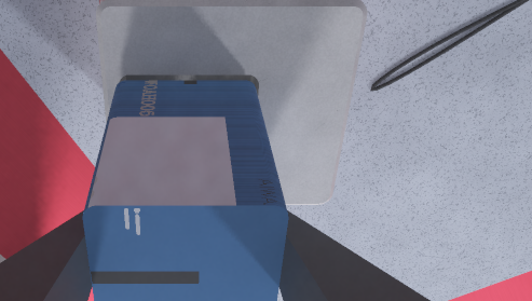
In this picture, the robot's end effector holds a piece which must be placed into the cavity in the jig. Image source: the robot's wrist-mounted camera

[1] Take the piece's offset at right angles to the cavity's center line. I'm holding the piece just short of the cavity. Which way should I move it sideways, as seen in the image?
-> Right.
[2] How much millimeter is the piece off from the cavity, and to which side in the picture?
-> 1 mm to the left
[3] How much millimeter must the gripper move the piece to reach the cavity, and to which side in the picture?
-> 1 mm to the right
